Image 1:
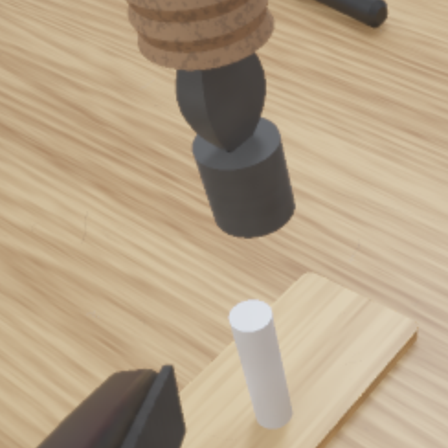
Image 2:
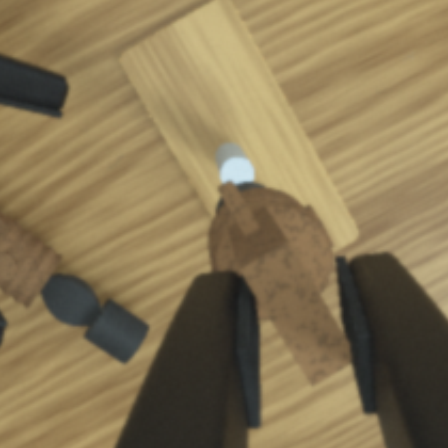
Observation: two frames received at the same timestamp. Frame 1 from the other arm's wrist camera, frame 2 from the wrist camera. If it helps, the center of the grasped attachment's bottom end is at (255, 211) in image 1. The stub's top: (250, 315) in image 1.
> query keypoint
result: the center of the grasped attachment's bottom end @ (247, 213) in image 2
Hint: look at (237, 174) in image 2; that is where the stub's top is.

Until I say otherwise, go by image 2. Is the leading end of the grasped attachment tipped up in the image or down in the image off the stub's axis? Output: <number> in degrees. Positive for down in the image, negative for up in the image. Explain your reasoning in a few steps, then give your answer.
Leading end at (247, 213)
50 mm back along its center line: (275, 267)
If it were straight, that would be at (277, 284)
The difference has a component of 17.7 px up in the image
At about 6.82 px/mm, that's 17.7 / 6.82 = 2.6 mm
Its tail end leans asin(2.6 / 50) = 3° that way, so its leading end points down in the image
Final answer: 3
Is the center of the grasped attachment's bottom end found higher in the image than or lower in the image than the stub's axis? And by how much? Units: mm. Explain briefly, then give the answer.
Leading end at (247, 213), stub at (237, 174)
Gap along the axis ≈ 22.0 mm
Pushed straight on, it lands at (239, 194)
Its miss has a component of 20.5 px down in the image
Scale that way ≈ 4.26 px/mm
Offset = 20.5 / 4.26 = 4.8 mm
Final answer: lower, 4.8 mm
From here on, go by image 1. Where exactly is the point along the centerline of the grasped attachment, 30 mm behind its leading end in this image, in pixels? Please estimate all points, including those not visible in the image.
(208, 37)
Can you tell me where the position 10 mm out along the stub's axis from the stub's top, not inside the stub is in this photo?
(240, 276)
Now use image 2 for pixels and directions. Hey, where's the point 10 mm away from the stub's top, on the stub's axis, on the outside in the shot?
(240, 180)
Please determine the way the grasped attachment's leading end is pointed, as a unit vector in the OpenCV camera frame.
[-0.21, -0.24, 0.95]
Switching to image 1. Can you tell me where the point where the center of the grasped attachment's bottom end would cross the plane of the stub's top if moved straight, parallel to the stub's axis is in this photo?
(274, 304)
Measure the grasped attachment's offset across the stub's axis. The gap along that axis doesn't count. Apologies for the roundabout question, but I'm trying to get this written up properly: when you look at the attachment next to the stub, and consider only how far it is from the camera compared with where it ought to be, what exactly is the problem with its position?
It's too far from the camera
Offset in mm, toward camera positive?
-1.5 mm
